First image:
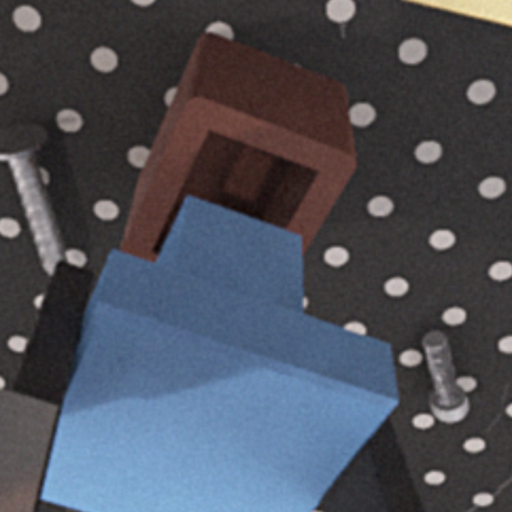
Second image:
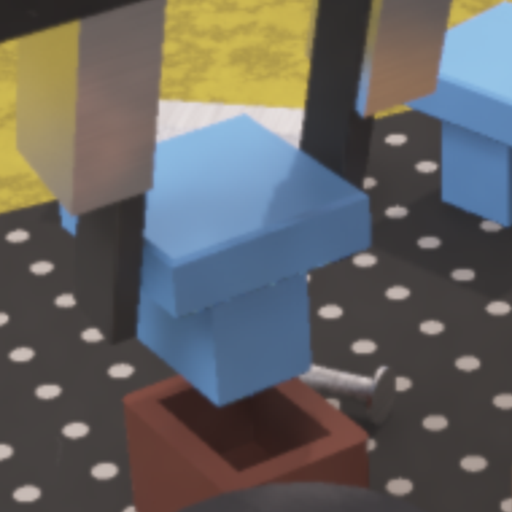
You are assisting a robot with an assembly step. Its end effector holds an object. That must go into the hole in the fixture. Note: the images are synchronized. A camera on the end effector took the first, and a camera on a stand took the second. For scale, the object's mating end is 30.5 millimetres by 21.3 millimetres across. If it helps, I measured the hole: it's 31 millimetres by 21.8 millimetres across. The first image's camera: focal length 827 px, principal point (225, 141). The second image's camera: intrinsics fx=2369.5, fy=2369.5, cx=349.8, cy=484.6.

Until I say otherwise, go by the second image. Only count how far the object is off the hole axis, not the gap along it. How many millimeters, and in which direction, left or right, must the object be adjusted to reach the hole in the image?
3.0 mm, right
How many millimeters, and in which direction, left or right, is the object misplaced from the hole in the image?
3.0 mm, left
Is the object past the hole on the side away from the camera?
Yes
